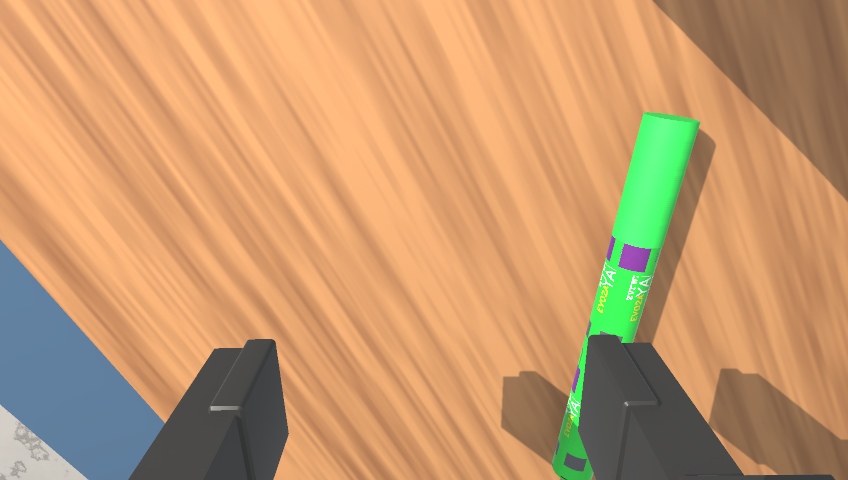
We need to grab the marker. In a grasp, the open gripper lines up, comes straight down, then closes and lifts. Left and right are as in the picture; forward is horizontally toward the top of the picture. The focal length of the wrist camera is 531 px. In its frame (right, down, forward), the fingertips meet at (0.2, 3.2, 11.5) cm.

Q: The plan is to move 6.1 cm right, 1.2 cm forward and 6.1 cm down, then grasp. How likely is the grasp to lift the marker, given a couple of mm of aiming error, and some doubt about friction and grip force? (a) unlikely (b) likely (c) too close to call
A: a

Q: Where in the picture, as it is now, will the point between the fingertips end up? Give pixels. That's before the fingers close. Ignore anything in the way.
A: (622, 233)

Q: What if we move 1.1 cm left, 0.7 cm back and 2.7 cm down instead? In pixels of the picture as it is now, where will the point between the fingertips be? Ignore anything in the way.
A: (391, 345)

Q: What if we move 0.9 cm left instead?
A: (388, 386)

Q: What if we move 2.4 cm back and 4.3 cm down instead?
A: (430, 362)

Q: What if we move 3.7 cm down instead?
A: (430, 303)

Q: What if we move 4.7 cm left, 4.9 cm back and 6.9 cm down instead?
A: (302, 378)

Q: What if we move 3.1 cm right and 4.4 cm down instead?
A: (537, 292)
